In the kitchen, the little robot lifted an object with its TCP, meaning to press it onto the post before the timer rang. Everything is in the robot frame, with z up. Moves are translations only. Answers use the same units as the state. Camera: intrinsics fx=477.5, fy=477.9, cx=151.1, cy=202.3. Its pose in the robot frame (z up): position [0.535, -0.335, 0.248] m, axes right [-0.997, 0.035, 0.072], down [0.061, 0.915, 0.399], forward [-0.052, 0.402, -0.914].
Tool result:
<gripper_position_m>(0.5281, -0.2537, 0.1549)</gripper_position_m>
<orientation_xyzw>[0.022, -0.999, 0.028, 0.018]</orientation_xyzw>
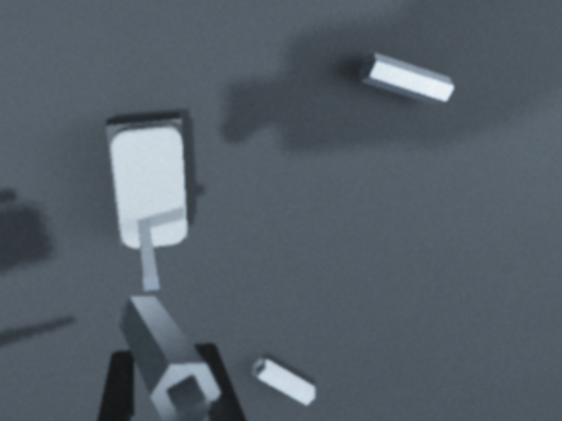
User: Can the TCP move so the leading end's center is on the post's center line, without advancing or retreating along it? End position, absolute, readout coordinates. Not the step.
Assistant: (0.5220, -0.2299, 0.1549)
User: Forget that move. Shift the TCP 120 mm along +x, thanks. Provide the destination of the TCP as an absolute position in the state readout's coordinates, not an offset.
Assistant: (0.6481, -0.2537, 0.1549)
